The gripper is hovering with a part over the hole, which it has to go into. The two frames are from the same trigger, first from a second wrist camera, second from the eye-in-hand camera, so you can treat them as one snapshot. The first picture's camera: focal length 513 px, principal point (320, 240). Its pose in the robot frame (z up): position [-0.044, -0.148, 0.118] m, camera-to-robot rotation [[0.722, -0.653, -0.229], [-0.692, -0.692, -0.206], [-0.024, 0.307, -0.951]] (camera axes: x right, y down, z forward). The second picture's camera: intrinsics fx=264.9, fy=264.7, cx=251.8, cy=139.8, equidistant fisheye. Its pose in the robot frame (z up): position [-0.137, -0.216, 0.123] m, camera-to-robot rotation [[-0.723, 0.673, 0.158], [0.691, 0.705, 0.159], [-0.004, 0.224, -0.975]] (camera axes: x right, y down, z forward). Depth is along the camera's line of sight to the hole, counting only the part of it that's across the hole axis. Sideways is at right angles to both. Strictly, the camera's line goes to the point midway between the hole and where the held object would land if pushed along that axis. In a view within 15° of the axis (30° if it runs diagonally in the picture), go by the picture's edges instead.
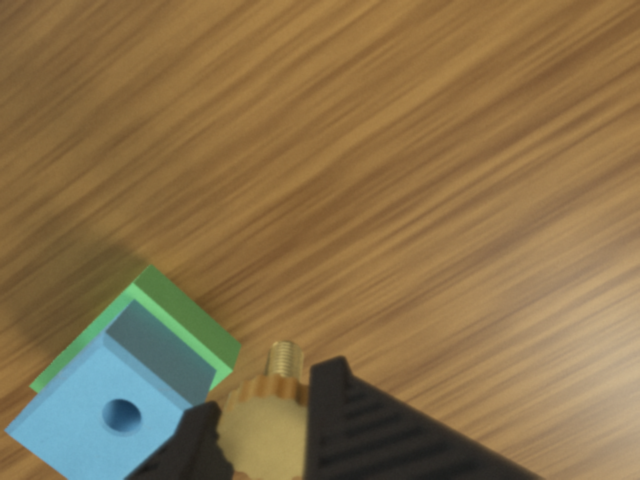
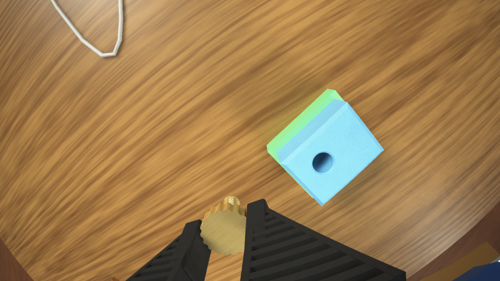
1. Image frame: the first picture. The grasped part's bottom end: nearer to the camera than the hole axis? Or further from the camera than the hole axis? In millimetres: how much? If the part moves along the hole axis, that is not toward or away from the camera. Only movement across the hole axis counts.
33.0 mm nearer
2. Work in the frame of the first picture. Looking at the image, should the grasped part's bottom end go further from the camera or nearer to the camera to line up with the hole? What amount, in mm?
33.0 mm further
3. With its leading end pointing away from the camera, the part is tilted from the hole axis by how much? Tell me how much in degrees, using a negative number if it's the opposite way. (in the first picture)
-3
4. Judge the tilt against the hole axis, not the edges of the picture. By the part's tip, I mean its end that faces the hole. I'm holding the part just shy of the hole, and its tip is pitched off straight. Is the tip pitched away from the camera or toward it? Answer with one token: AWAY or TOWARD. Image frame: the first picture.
TOWARD
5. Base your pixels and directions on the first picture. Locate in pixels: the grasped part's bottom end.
(286, 354)
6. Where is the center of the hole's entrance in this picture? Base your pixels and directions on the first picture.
(120, 417)
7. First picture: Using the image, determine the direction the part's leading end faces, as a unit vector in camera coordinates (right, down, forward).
[0.04, -0.36, 0.93]
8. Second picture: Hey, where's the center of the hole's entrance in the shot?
(323, 163)
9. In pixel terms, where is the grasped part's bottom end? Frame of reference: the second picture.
(231, 203)
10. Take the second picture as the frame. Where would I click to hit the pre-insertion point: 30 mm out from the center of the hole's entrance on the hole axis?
(345, 190)
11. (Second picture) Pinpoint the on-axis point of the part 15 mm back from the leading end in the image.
(229, 218)
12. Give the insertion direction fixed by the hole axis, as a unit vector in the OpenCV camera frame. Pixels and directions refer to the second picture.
[0.00, -0.22, 0.97]
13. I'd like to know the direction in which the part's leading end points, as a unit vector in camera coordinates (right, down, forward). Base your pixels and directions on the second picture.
[-0.01, -0.17, 0.98]
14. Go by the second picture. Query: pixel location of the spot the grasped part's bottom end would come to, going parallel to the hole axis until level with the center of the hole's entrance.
(231, 202)
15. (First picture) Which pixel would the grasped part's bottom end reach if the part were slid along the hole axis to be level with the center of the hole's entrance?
(286, 351)
